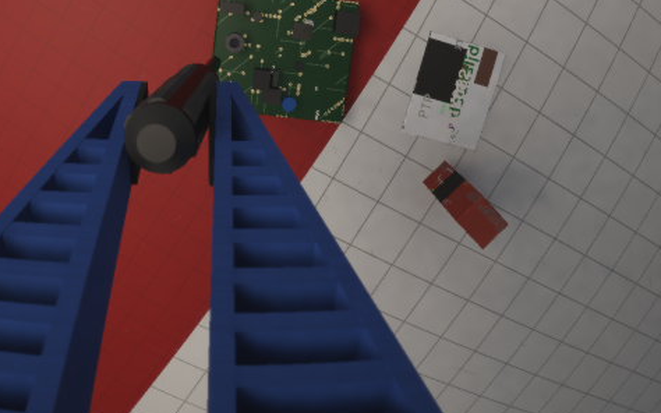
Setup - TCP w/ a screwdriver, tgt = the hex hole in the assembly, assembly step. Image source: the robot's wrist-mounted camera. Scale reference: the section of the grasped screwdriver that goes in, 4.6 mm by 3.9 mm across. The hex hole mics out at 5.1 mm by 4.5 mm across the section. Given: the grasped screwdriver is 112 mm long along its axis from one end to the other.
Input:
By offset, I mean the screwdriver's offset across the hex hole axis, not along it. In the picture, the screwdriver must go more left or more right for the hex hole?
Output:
More right

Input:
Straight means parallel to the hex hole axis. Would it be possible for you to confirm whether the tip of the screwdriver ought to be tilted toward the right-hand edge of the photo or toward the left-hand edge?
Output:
It ought to be tilted toward the left-hand edge.

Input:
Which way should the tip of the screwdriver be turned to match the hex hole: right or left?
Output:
Left
